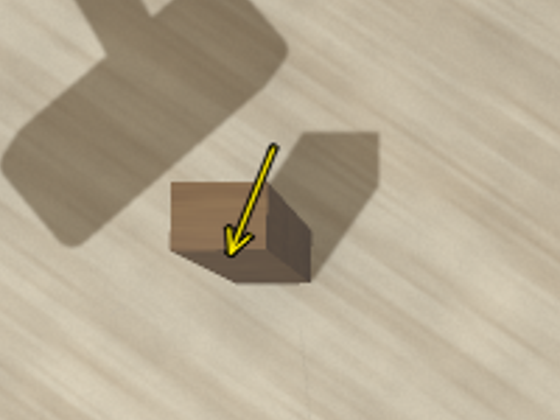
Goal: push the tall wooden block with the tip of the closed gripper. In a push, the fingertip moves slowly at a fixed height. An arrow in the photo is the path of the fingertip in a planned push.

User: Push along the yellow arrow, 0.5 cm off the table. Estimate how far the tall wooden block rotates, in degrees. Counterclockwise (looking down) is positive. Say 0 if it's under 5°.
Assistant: 37
